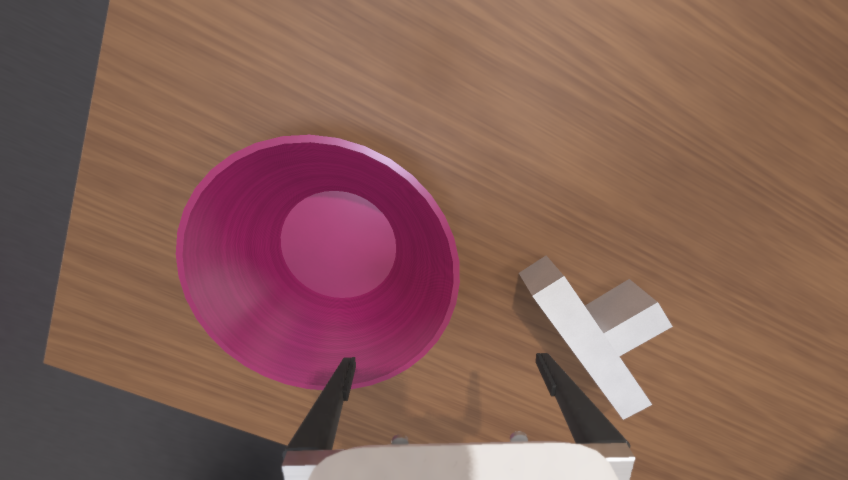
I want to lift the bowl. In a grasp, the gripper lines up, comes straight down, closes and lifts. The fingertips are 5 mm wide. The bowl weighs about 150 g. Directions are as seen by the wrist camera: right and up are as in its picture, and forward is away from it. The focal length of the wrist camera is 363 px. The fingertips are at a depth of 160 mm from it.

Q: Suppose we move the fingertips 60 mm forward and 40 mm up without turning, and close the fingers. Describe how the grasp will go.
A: It swings in the fingers, since they grip too far from its center of mass.

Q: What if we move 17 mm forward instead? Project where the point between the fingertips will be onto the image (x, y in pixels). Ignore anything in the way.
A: (443, 347)

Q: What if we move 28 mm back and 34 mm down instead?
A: (450, 477)

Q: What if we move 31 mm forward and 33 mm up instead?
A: (442, 277)

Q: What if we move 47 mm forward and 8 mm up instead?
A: (440, 318)
